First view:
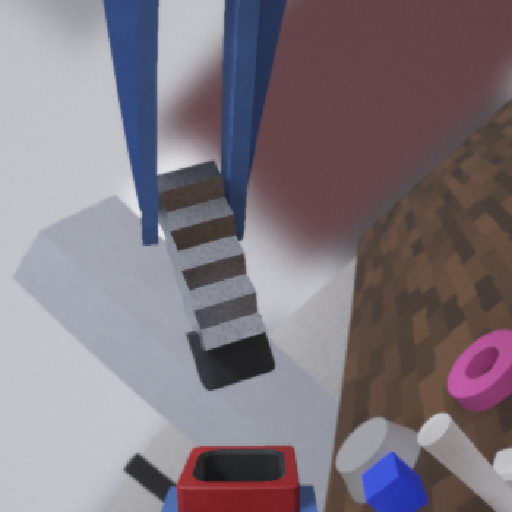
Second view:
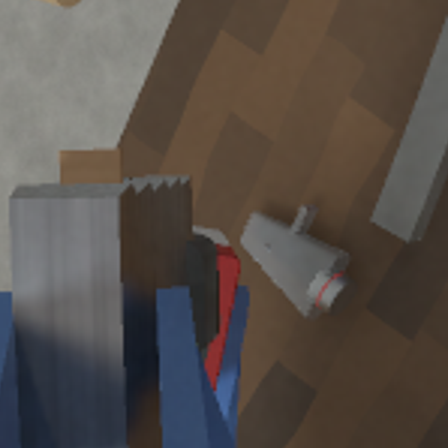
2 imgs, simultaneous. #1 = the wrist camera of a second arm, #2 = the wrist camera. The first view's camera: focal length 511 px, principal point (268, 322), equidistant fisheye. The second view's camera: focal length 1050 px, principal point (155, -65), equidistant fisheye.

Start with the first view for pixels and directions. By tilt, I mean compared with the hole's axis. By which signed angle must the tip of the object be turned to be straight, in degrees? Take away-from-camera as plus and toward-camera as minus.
+2°

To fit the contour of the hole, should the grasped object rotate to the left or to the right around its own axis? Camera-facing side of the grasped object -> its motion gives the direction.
Left

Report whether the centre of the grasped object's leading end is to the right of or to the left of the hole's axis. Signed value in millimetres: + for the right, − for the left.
0

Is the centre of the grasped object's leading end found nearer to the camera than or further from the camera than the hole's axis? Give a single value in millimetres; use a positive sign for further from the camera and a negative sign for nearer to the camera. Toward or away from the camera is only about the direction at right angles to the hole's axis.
+8

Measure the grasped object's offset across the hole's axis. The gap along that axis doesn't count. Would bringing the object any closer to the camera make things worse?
No

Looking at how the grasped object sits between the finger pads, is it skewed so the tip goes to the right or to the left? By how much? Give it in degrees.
13° right

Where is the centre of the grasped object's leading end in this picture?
(237, 376)

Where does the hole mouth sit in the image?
(240, 464)

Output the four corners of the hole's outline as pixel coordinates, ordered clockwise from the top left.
(204, 450), (280, 449), (281, 479), (194, 480)

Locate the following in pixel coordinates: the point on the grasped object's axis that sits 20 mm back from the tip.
(211, 290)

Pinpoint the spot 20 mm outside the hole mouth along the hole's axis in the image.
(236, 374)

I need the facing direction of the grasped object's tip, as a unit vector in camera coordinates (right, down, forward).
[0.28, 0.96, 0.08]

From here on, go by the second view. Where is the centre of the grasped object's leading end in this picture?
(164, 289)

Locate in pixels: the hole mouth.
(153, 317)

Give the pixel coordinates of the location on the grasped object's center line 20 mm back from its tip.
(128, 310)

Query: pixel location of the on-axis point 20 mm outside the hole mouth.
(156, 348)

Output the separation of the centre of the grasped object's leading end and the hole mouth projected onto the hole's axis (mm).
18

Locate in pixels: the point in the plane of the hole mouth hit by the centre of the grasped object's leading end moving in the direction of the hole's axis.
(160, 267)

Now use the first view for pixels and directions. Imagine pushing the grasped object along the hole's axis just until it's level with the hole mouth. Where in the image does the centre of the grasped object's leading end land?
(240, 451)
